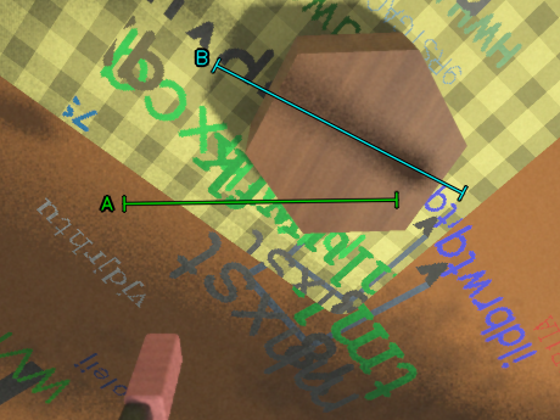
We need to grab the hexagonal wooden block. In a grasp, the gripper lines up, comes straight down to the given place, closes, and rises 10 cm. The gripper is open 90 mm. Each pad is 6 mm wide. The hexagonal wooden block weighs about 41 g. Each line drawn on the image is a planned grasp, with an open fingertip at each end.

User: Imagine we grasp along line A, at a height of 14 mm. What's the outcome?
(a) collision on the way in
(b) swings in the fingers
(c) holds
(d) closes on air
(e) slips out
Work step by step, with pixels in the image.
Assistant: Open fingertips: (124, 203) and (396, 199)
Way in: a finger hits the hexagonal wooden block at (406, 204).
Answer: a
